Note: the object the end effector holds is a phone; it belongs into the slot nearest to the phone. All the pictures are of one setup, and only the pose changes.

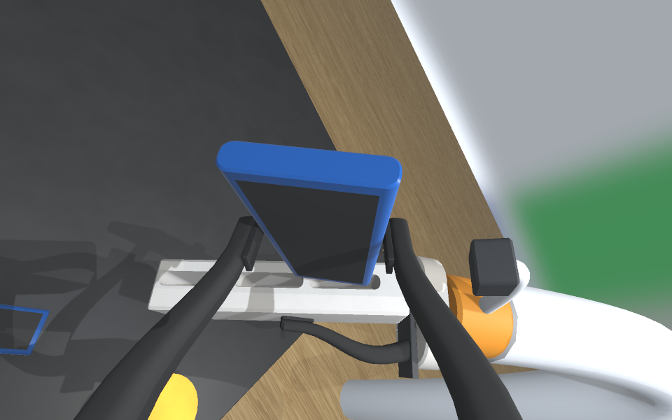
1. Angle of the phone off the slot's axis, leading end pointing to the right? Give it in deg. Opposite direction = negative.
0
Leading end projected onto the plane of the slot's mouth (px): [333, 283]
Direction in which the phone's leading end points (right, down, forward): [0.03, 0.41, 0.91]

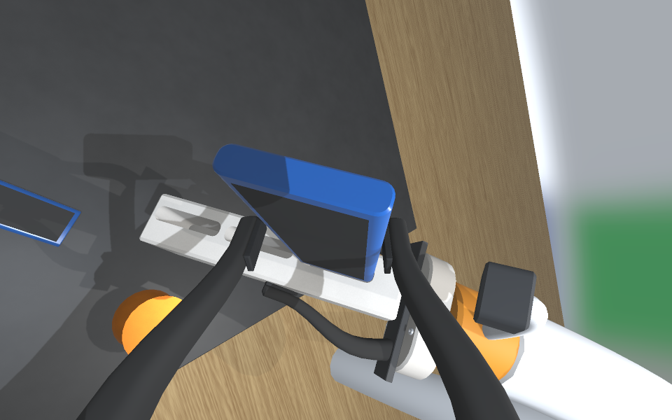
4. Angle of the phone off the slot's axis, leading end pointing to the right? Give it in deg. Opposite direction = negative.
0
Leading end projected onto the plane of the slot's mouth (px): [336, 265]
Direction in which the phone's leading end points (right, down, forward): [0.06, 0.34, 0.94]
